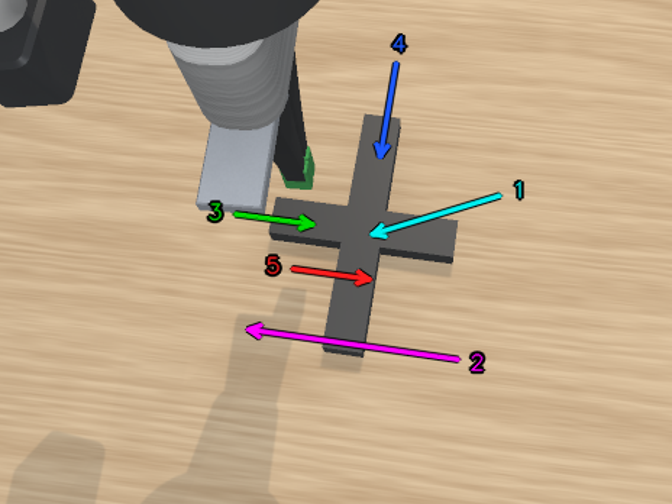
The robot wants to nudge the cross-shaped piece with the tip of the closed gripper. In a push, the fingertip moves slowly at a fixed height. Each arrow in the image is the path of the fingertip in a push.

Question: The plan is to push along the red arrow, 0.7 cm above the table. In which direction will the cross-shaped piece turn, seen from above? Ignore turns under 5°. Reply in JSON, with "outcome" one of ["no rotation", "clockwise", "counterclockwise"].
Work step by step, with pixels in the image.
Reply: The push goes from (292, 268) to (369, 279).
In the image, it goes mostly right.
The center of mass is at (363, 230).
The push's line passes below the center of mass.
Pushing right, below the center of mass, turns it counterclockwise.
Answer: {"outcome": "counterclockwise"}
